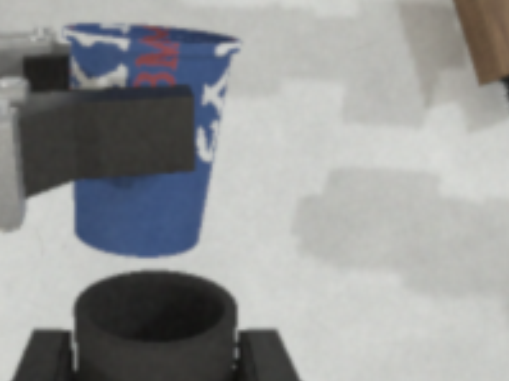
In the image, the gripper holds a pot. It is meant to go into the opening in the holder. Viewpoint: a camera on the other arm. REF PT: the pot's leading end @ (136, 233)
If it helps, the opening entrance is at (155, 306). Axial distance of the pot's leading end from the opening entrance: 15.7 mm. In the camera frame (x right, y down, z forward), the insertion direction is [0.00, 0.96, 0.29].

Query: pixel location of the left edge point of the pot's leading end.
(74, 229)
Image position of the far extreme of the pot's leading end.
(137, 213)
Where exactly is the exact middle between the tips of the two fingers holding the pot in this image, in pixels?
(183, 99)
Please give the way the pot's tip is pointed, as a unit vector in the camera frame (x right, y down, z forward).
[-0.08, 0.97, 0.24]
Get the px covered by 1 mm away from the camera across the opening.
2.2
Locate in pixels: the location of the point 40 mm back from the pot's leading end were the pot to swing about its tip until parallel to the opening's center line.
(135, 44)
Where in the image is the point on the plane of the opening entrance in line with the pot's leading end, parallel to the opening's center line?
(137, 299)
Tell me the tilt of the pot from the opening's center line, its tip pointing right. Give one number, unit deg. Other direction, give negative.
-4
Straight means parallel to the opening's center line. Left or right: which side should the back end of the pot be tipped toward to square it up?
Left
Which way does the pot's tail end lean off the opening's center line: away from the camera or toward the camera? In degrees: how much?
away, 3°
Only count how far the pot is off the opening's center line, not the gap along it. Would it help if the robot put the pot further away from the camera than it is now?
No
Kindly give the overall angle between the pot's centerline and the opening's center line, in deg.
5°
